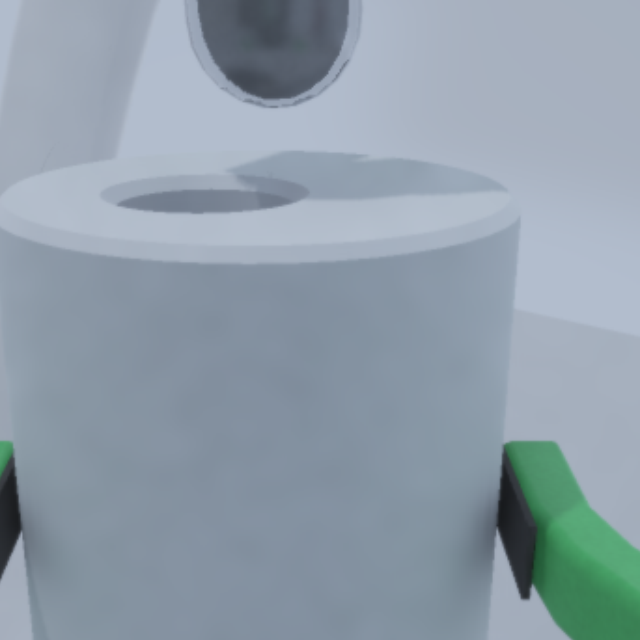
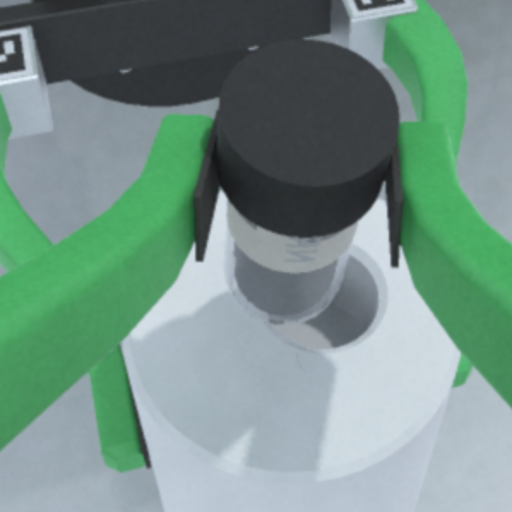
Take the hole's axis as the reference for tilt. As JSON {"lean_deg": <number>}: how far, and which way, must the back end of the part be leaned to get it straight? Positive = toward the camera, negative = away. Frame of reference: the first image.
{"lean_deg": 4.0}
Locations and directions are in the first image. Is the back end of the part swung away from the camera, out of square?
Yes
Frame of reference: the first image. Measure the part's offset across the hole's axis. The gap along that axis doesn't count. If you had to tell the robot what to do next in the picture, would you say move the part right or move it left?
I'd say move it left.
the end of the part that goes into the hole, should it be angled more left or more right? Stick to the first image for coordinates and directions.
left
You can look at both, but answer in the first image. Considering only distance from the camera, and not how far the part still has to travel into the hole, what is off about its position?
It is too far from the camera
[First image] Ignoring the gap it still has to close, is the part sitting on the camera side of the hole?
No
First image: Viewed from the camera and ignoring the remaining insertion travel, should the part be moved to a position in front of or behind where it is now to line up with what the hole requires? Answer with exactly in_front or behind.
in_front
